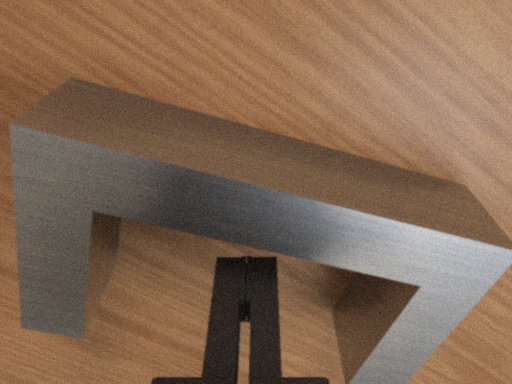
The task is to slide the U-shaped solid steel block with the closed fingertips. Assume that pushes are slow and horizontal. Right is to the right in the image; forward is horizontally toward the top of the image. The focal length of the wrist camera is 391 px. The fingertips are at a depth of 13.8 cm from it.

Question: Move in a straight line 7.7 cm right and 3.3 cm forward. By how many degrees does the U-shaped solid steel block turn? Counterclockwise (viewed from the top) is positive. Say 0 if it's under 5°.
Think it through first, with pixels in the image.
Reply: The push goes from (247, 267) to (499, 189).
In the image, it goes mostly right.
The center of mass is at (259, 230). Projected to the push's height, it's at (260, 225).
The push's line passes below the center of mass.
Pushing right, below the center of mass, turns it counterclockwise.
Answer: 19
